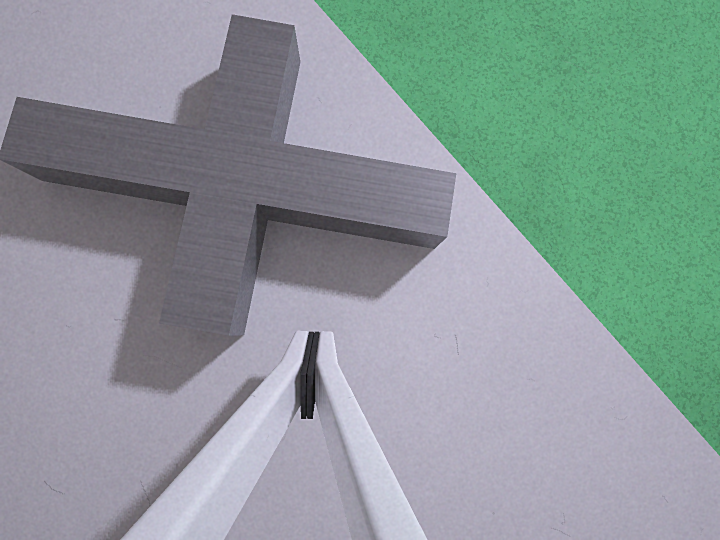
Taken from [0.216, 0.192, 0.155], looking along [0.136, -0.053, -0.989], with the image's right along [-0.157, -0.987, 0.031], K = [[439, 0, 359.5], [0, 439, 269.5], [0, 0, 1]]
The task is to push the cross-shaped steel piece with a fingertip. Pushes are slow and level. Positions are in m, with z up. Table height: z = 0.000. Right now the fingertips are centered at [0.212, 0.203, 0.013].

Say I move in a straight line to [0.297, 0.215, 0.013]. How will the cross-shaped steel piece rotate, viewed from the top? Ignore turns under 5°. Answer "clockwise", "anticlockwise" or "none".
anticlockwise

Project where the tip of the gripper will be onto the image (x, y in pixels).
[244, 107]

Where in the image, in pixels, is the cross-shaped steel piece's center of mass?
[238, 177]
